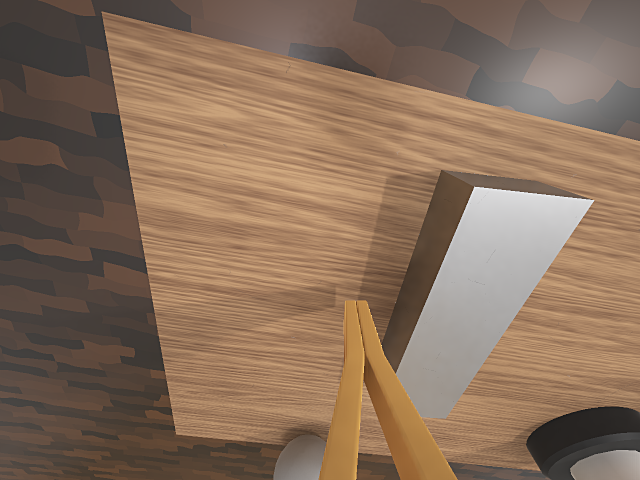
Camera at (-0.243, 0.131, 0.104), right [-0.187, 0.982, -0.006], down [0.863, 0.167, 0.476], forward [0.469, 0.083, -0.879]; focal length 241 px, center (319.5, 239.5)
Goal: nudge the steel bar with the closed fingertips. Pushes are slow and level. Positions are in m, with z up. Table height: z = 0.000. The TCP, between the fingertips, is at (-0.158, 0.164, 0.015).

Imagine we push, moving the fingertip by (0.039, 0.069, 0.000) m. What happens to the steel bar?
It slides, and turns counterclockwise by about 30° (seen from above).
